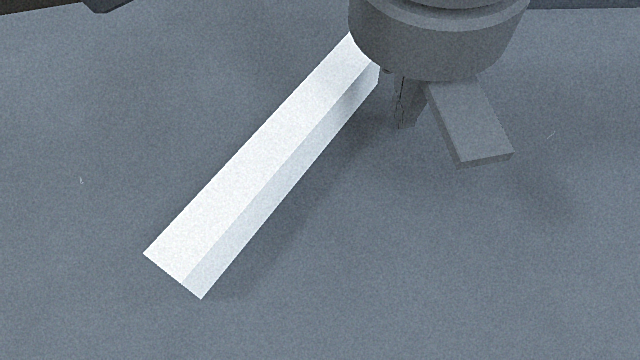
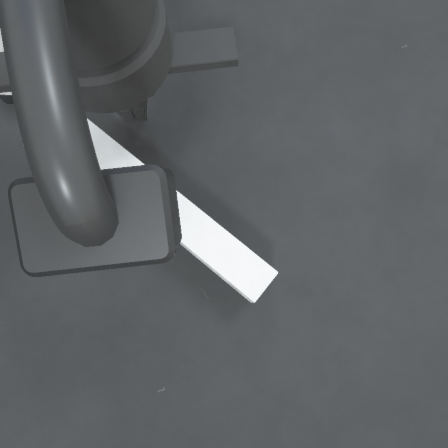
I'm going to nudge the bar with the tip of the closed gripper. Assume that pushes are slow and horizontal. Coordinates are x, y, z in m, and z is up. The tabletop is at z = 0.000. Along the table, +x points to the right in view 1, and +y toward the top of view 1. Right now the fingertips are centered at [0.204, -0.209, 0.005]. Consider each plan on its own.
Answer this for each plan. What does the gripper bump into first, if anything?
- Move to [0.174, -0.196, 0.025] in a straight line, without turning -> The bar
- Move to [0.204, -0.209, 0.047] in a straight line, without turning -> Nothing
